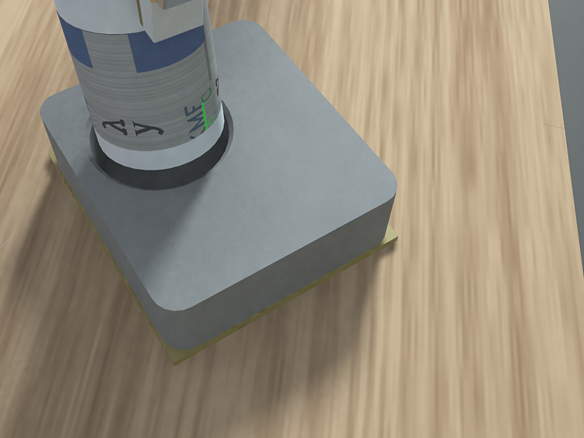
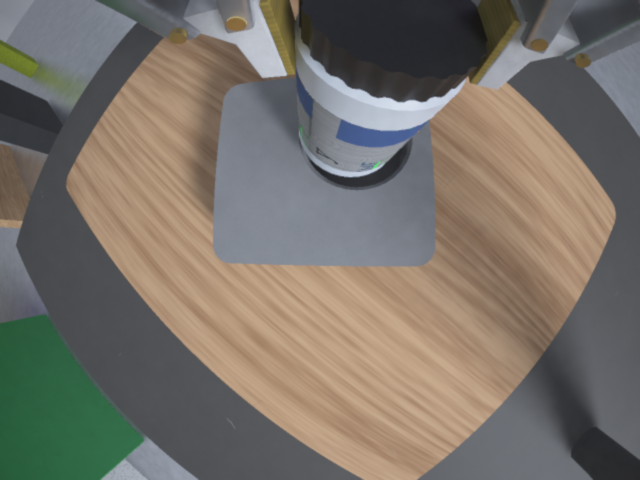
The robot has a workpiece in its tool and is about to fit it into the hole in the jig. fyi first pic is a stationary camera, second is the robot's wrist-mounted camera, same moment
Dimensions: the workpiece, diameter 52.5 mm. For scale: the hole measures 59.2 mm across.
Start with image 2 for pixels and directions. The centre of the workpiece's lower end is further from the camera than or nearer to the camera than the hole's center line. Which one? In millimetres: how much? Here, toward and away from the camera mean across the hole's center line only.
0 mm
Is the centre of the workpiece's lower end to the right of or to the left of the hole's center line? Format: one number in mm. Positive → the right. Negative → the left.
-4
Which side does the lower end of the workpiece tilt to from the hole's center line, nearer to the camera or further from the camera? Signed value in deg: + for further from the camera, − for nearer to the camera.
0
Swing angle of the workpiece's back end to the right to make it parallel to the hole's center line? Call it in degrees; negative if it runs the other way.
-9
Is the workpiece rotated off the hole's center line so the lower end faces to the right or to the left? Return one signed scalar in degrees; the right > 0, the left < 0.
-9
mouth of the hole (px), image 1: (159, 130)
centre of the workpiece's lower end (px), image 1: (161, 129)
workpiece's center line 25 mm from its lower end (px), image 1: (150, 80)
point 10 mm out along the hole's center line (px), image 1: (156, 114)
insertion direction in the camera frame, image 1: [-0.03, 0.55, 0.83]
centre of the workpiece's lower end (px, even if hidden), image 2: (348, 130)
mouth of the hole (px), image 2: (355, 134)
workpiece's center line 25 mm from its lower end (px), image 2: (356, 110)
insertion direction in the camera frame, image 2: [0.10, 0.02, 0.99]
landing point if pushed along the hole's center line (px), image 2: (348, 134)
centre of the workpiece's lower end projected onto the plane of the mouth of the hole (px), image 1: (163, 137)
